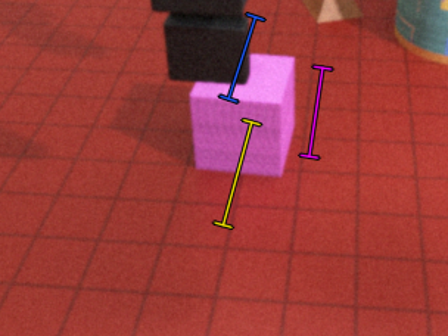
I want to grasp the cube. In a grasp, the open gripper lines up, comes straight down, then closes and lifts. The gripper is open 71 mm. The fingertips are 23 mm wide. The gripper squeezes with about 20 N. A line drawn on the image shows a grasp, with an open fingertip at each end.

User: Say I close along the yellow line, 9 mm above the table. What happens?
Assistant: A finger hits the cube on the way in.
